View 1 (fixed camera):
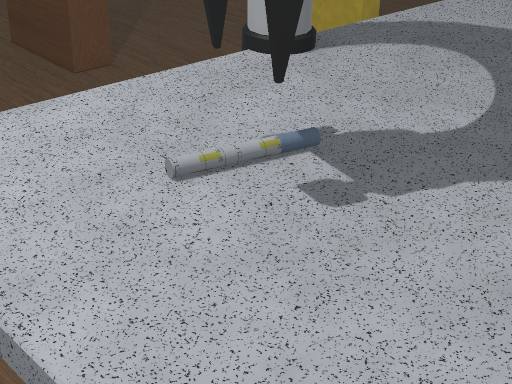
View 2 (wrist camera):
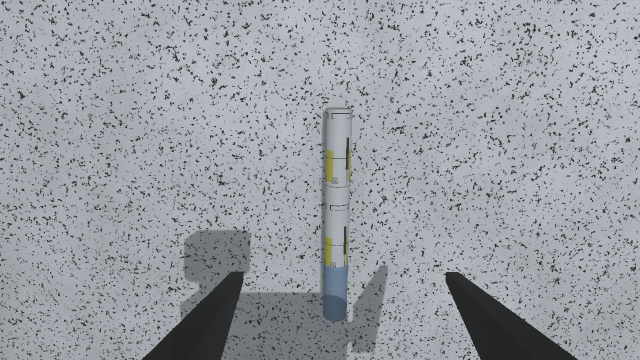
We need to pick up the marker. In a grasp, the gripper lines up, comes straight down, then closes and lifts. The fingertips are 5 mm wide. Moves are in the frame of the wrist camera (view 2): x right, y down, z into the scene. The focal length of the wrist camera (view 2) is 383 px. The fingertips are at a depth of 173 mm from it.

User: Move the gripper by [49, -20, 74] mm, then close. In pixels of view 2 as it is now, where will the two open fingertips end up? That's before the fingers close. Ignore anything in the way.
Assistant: [342, 215] and [484, 215]

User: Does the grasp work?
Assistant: No.
